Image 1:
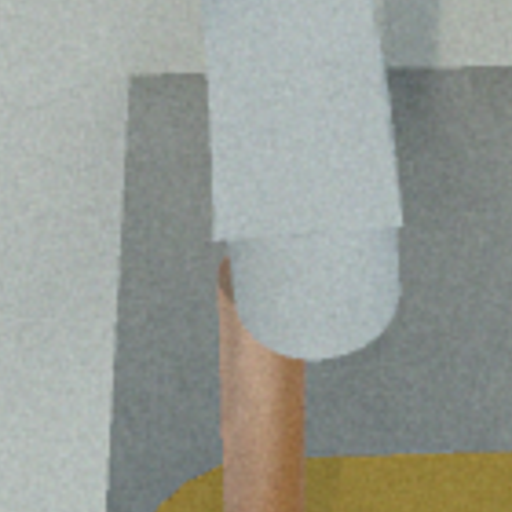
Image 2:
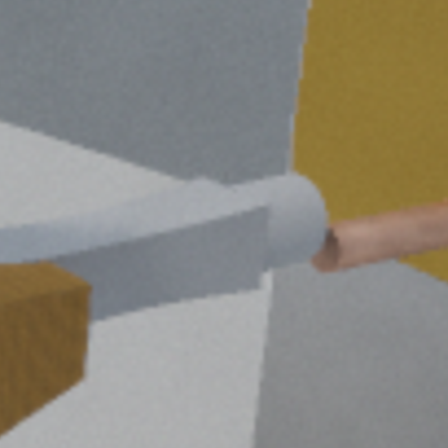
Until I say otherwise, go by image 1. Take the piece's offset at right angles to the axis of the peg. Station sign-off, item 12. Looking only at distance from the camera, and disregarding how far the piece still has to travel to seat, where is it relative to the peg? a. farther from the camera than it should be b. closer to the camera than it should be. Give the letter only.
b

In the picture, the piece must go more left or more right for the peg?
More left

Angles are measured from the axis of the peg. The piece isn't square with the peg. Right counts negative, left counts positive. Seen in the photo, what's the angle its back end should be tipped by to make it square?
-4°
